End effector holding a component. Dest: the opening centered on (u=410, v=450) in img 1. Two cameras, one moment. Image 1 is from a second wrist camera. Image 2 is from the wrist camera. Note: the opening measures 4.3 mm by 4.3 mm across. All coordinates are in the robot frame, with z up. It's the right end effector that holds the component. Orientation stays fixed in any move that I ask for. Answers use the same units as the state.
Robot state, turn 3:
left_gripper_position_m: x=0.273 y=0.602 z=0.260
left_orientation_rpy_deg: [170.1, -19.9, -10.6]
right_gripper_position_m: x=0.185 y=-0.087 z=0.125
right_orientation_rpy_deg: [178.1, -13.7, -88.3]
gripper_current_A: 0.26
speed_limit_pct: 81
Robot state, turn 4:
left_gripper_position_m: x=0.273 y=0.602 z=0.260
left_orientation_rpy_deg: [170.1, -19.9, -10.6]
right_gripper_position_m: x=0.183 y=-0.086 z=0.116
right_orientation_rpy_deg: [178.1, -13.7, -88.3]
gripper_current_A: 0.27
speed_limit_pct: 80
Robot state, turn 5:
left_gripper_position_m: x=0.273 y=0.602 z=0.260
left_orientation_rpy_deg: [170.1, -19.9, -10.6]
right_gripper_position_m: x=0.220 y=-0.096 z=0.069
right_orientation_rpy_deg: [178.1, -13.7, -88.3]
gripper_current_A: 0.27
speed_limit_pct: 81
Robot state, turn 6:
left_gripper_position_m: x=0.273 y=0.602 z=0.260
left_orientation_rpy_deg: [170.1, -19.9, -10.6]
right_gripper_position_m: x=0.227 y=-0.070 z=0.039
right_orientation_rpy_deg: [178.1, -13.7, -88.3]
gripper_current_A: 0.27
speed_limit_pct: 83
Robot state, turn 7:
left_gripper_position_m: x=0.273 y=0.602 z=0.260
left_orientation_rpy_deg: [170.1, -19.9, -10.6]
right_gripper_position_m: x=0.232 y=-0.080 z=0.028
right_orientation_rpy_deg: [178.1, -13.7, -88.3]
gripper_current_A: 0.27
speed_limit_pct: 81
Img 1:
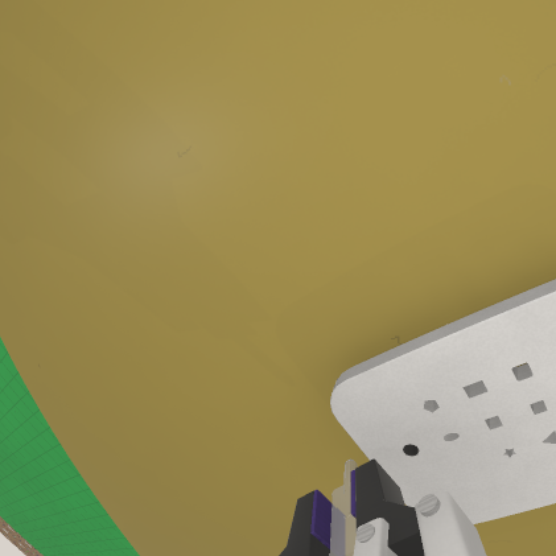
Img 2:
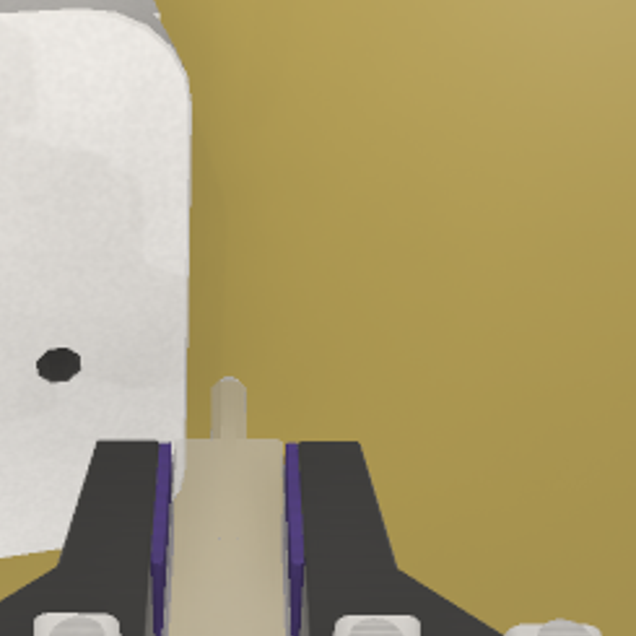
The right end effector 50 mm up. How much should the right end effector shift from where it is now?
x=0.000 y=0.000 z=0.050
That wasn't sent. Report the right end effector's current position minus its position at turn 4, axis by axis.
x=0.049 y=0.006 z=-0.088
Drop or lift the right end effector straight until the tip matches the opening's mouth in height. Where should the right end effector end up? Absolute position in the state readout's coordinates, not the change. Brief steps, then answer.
Now at x=0.232 y=-0.080 z=0.028
Move by x=0.000 y=0.000 z=-0.002
x: 0.232 + 0.000 = 0.232
y: -0.080 + 0.000 = -0.080
z: 0.028 - 0.002 = 0.026
So: x=0.232 y=-0.080 z=0.026
